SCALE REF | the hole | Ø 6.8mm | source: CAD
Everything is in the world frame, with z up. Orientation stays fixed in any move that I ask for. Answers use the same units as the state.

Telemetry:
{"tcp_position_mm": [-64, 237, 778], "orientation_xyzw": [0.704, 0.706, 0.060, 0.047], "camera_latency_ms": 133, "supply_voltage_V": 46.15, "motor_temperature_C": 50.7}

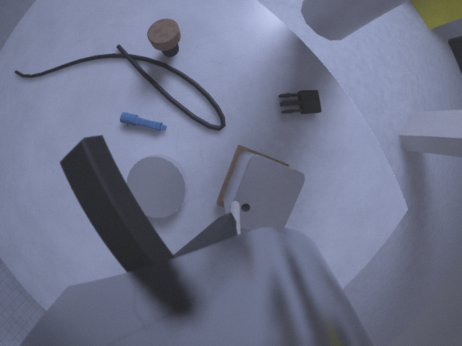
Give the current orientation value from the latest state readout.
[0.704, 0.706, 0.060, 0.047]
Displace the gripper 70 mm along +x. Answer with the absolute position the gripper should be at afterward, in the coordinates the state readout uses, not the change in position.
[6, 237, 778]
